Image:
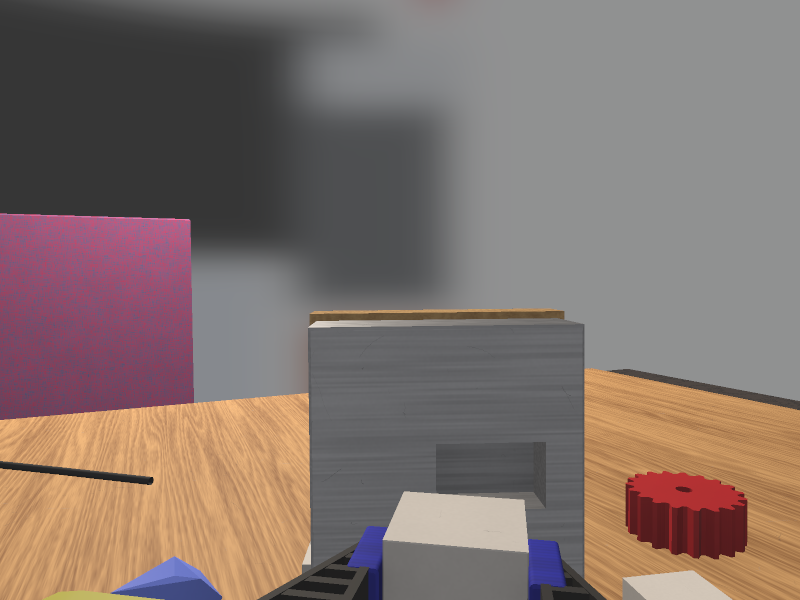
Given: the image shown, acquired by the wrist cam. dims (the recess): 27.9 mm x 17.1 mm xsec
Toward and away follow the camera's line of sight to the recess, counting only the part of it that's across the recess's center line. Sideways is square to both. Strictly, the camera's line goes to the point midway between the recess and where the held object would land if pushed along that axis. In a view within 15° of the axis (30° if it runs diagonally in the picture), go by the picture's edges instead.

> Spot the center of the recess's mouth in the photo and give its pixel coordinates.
[491, 476]
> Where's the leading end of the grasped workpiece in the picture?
[462, 528]
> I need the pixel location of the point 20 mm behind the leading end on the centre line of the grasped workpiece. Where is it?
[454, 579]
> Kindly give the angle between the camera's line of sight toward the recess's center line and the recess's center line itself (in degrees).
22°
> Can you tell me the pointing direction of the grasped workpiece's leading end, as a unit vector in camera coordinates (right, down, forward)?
[0.18, -0.05, 0.98]
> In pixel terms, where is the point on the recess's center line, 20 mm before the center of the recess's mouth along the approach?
[509, 508]
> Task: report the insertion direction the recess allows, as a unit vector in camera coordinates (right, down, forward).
[-0.04, -0.03, 1.00]
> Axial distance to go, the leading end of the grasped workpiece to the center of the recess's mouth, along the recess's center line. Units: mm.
24 mm
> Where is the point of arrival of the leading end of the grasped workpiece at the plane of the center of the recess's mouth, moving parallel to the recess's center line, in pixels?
[448, 487]
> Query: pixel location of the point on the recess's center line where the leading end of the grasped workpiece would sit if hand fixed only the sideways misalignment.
[513, 515]
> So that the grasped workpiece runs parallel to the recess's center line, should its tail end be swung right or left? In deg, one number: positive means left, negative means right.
-12
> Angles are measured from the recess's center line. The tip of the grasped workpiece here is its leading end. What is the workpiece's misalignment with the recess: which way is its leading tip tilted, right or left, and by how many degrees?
Right, 12 degrees
